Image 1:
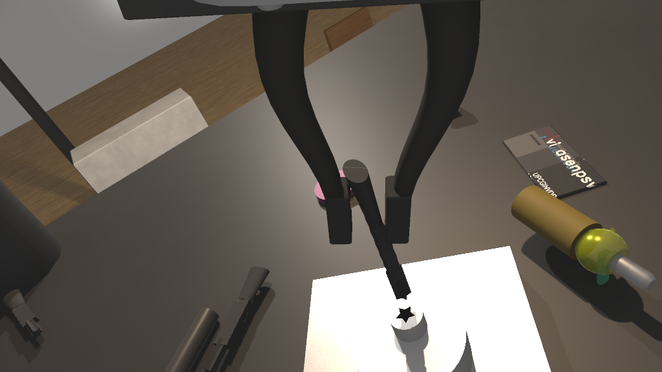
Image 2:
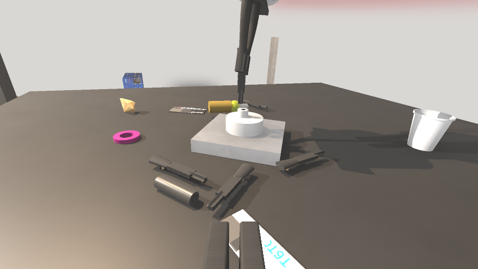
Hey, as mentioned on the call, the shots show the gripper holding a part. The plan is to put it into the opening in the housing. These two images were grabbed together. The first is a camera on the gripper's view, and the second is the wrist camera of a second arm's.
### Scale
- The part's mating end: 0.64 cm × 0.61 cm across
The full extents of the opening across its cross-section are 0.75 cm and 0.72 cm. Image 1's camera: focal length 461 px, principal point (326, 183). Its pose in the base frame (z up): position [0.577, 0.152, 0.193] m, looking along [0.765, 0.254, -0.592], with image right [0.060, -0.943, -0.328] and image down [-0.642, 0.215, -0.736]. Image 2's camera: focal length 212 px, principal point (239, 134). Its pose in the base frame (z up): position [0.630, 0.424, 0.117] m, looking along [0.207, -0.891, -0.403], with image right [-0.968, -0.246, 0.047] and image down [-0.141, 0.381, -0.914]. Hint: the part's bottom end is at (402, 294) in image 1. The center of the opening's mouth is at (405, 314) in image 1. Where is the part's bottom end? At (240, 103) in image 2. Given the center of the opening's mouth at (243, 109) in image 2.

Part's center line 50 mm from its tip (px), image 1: (367, 201)
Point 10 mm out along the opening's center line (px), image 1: (399, 298)
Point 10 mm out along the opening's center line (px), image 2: (243, 101)
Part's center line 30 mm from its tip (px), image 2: (241, 78)
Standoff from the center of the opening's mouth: 6.7 mm
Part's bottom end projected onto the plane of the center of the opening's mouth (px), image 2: (239, 108)
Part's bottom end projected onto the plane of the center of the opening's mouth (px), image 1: (406, 304)
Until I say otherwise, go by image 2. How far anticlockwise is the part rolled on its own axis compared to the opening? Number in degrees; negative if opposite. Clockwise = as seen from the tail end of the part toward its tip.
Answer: 22
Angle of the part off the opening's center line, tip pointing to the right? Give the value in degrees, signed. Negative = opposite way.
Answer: 0
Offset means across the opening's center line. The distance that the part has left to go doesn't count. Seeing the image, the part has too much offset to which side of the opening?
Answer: The left
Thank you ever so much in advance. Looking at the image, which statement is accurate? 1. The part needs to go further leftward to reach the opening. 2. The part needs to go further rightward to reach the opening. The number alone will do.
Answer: 2
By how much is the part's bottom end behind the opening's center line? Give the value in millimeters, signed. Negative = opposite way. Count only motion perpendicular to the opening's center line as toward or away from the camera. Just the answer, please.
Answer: 1.9
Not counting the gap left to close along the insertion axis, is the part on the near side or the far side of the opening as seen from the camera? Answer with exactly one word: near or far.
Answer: far
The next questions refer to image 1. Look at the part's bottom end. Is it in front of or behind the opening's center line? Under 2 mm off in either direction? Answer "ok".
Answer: Behind
